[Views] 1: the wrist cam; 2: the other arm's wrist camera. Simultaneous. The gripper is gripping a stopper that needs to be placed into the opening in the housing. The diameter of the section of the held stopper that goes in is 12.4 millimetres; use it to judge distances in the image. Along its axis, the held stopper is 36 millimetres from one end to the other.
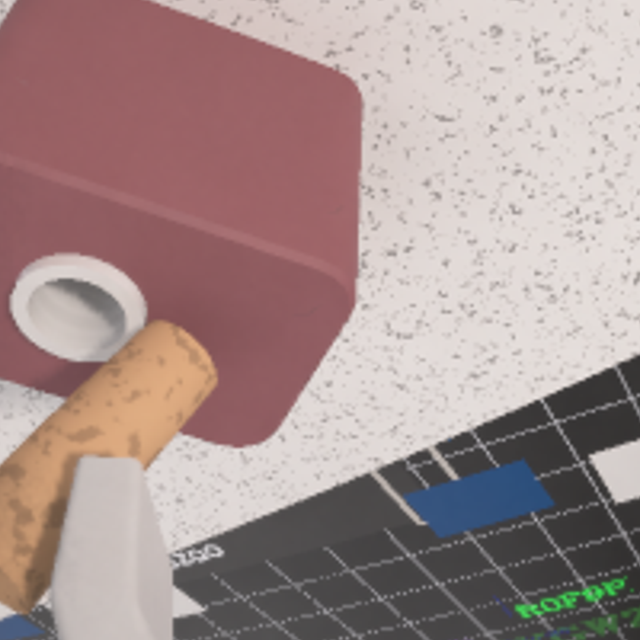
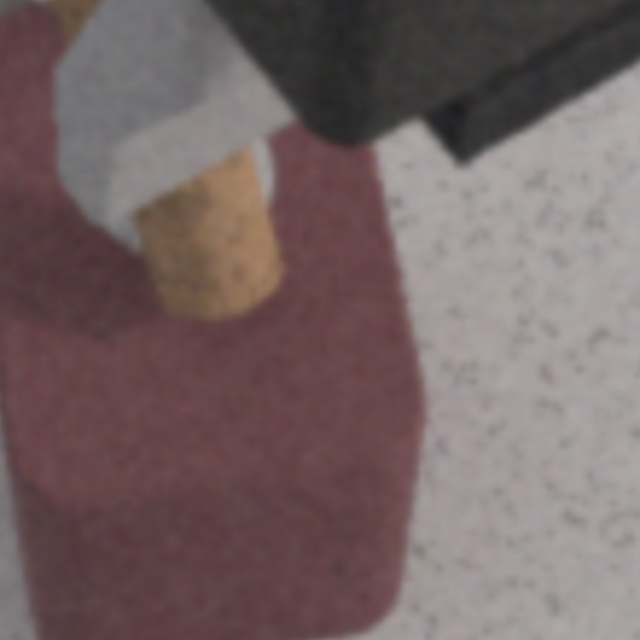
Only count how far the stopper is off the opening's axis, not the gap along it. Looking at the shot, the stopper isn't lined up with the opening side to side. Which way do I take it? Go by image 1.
Left
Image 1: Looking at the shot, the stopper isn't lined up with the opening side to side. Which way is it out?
Right
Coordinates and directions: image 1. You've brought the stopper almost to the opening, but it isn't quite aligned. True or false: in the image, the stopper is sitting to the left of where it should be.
False
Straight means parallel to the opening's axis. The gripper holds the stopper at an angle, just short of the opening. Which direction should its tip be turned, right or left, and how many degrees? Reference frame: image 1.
Left, 27.4 degrees
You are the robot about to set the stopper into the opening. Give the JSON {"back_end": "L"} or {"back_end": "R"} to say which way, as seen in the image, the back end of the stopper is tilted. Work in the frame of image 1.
{"back_end": "L"}
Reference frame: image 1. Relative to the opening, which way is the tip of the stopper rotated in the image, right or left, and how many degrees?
Right, 27.4 degrees
